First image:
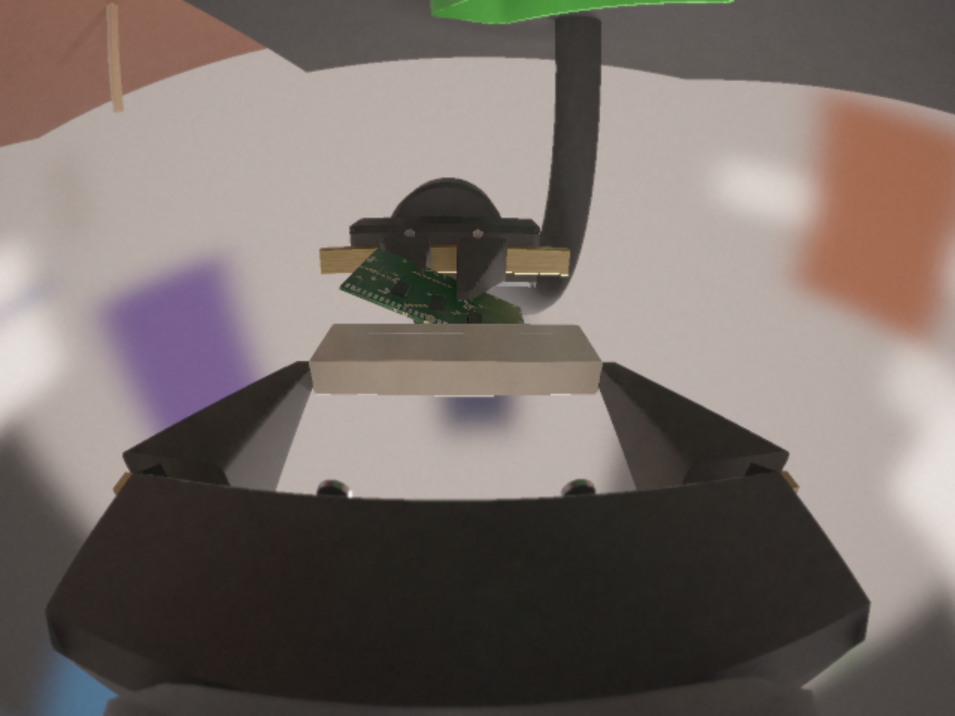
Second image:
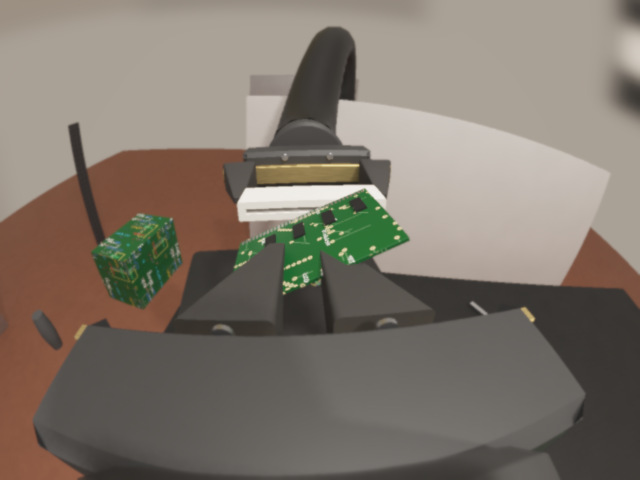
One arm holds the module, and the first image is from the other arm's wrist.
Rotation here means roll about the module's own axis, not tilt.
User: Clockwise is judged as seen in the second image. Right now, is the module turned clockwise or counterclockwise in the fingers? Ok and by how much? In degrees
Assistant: counterclockwise, 23°
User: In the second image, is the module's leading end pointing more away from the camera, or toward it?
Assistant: away
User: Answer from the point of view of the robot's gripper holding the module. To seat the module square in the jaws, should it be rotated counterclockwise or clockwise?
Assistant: clockwise
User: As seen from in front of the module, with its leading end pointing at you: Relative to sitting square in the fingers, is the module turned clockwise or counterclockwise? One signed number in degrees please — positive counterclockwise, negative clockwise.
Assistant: -23
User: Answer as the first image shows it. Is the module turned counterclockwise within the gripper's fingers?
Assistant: no
